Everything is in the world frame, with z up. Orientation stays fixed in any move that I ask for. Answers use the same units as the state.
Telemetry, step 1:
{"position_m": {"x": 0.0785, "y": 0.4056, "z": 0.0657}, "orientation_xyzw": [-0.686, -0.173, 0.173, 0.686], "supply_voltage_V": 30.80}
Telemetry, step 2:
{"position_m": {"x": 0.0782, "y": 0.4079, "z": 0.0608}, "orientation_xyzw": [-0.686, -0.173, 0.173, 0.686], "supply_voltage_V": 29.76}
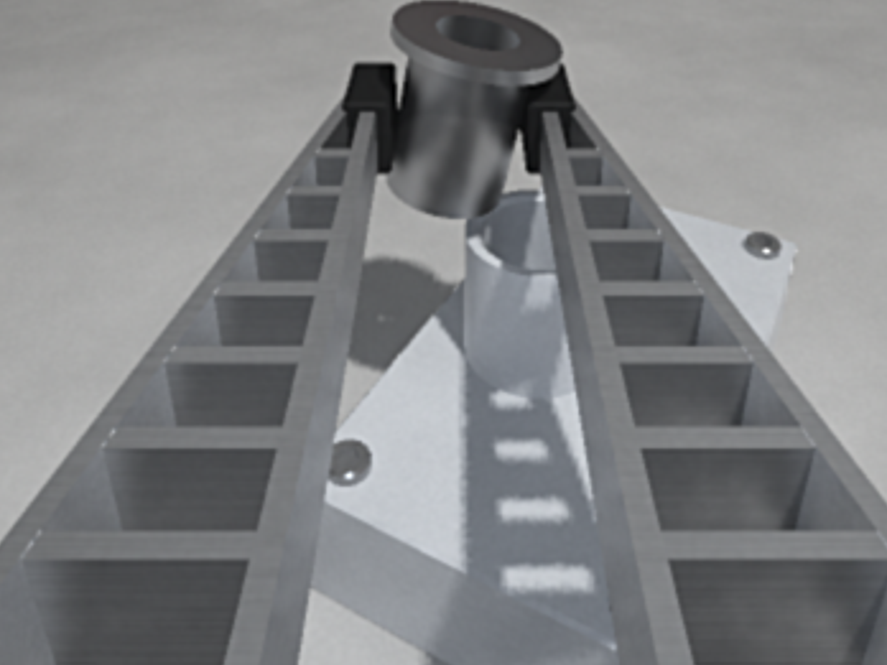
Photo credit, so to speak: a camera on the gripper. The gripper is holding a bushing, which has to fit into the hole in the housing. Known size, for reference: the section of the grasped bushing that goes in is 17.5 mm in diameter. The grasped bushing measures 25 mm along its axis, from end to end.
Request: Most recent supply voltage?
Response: 29.76 V
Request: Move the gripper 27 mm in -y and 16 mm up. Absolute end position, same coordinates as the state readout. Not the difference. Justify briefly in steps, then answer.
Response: Now at {"x": 0.0782, "y": 0.4079, "z": 0.0608}
Move by {"x": 0.0000, "y": -0.0270, "z": 0.0160}
x: 0.0782 + 0.0000 = 0.0782
y: 0.4079 - 0.0270 = 0.3809
z: 0.0608 + 0.0160 = 0.0768
Answer: {"x": 0.0782, "y": 0.3809, "z": 0.0768}
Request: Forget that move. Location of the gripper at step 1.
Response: {"x": 0.0785, "y": 0.4056, "z": 0.0657}
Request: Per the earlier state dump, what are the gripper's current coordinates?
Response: {"x": 0.0782, "y": 0.4079, "z": 0.0608}
